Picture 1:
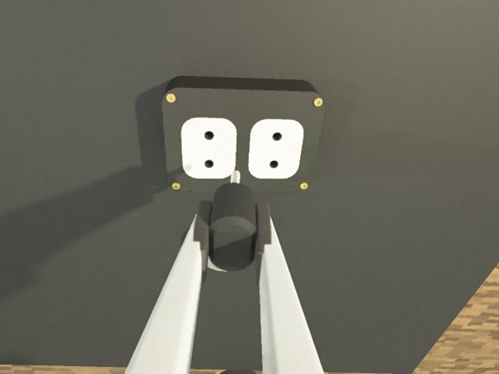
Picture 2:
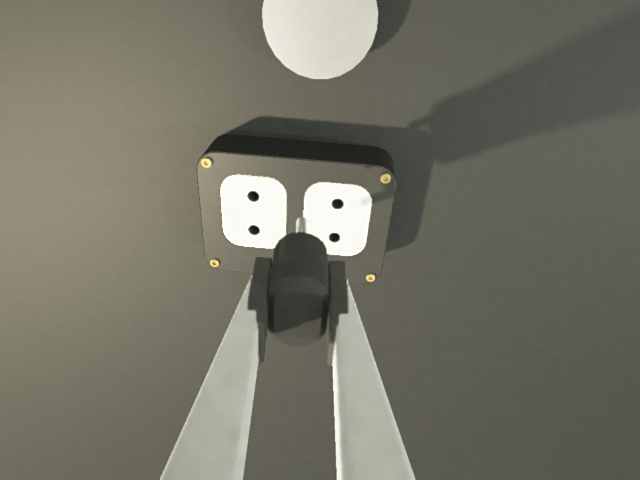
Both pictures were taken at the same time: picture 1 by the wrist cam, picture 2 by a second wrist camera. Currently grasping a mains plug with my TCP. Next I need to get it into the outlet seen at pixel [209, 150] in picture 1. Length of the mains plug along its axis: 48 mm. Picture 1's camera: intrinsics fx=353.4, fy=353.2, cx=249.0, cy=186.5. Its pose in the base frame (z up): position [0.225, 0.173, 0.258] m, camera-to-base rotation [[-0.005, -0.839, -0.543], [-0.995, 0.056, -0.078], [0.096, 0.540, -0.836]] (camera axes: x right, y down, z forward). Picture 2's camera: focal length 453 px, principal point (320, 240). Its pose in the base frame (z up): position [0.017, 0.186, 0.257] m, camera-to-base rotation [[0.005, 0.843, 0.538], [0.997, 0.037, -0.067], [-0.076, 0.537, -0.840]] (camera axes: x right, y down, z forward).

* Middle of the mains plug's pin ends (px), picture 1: (234, 188)
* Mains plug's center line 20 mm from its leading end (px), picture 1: (233, 210)
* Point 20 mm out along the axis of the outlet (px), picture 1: (209, 166)
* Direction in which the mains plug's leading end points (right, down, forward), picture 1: [-0.01, -0.54, 0.84]
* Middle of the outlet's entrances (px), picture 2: (336, 221)
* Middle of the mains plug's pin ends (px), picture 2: (301, 240)
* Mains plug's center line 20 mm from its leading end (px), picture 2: (299, 268)
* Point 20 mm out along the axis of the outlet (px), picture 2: (333, 243)
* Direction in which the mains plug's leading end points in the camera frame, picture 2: [-0.01, -0.54, 0.84]
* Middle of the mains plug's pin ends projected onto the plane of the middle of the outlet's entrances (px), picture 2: (308, 205)
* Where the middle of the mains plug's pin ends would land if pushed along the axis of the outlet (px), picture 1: (231, 161)
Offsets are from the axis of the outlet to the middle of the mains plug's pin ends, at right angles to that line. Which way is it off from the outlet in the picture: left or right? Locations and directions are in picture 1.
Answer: Right
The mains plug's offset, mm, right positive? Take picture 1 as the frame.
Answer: 13 mm
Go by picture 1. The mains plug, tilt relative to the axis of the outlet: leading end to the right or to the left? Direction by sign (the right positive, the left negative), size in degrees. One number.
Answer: 5
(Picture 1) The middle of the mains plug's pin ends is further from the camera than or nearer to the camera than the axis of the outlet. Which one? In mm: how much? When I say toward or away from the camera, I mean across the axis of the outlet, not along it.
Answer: 8 mm further
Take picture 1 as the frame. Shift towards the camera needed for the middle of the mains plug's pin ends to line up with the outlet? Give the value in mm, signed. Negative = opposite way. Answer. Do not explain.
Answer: 8
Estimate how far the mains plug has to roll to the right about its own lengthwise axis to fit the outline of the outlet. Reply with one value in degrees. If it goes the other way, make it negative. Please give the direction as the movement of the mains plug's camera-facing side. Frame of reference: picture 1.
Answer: 0
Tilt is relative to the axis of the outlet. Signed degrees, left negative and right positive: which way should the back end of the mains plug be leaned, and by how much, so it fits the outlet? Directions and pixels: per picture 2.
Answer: -5°
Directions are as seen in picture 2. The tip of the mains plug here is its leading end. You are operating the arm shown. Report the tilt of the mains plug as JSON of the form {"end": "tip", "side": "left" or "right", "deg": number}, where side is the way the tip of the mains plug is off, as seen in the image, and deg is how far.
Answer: {"end": "tip", "side": "left", "deg": 5}
